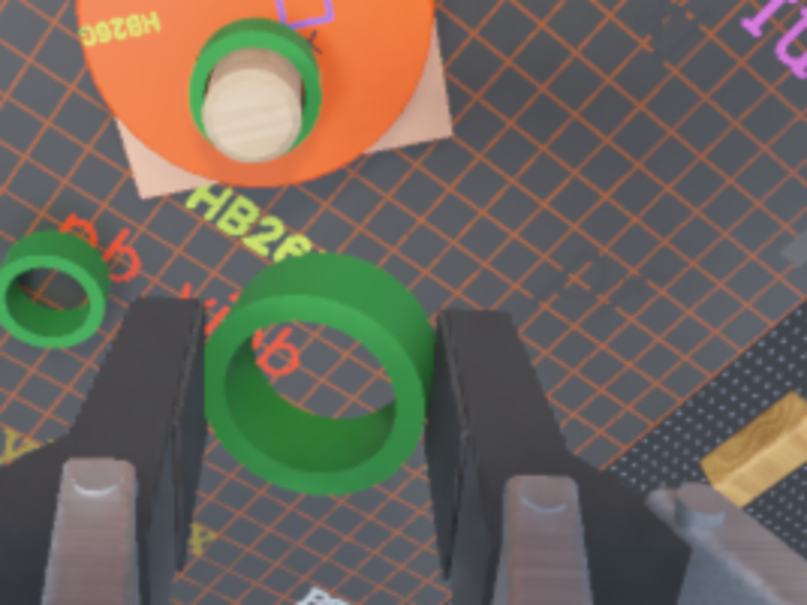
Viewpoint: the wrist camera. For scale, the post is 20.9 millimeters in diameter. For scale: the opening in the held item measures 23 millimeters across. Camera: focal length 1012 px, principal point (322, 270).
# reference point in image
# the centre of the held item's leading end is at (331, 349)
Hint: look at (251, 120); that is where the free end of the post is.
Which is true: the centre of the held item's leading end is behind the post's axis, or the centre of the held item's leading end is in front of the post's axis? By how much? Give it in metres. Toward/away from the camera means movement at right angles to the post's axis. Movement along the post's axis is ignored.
0.0053 m behind
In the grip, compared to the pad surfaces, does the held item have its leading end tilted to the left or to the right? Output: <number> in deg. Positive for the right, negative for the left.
+13
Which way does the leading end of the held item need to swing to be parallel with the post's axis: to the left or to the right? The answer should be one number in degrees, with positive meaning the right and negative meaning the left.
-14
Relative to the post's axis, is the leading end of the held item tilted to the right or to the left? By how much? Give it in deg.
14 deg right
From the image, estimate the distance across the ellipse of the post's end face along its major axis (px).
80
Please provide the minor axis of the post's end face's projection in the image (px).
75
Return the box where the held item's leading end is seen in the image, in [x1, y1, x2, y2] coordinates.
[229, 251, 437, 438]
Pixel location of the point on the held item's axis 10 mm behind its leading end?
(315, 385)
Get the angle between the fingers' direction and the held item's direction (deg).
13
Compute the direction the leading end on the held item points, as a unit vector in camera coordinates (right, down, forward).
[0.22, -0.41, 0.88]
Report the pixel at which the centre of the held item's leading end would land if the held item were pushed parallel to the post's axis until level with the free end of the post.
(320, 146)
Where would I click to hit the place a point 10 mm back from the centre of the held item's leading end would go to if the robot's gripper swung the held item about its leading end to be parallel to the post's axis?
(333, 388)
